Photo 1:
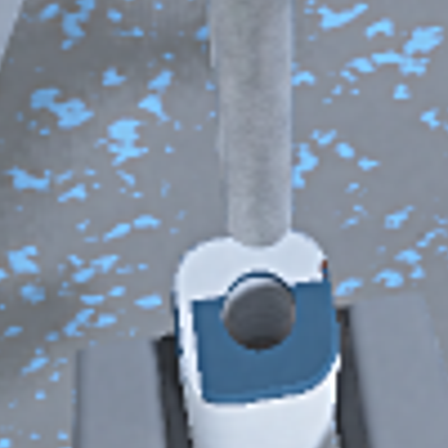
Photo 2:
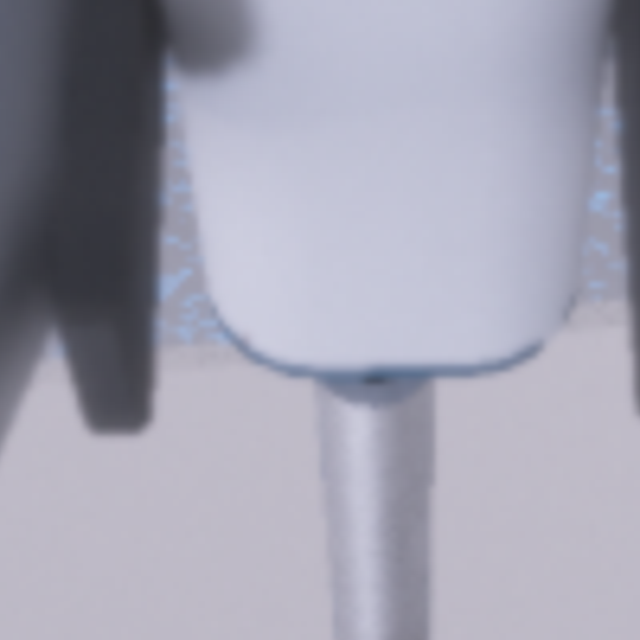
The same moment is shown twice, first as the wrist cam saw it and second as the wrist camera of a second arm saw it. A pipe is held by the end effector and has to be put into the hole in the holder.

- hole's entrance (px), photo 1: (259, 310)
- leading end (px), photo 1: (258, 213)
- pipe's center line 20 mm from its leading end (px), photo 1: (254, 134)
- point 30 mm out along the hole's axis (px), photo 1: (254, 210)
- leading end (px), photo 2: (373, 348)
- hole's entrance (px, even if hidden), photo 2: (381, 215)
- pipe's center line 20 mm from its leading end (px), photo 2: (377, 482)
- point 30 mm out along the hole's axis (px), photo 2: (386, 455)
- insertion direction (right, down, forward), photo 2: [0.01, -0.56, -0.83]
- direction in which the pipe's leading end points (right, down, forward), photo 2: [0.01, -0.56, -0.83]
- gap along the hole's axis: 21.4 mm
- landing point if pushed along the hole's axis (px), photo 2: (368, 164)
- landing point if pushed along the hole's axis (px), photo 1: (260, 283)

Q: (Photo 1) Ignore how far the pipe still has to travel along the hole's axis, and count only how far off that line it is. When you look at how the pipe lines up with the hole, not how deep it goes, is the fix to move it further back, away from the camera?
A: No

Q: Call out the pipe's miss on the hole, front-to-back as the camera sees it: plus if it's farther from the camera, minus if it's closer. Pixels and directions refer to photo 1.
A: +2.6 mm

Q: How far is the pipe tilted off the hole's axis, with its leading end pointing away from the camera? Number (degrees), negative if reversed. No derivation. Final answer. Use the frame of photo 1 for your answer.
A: 0
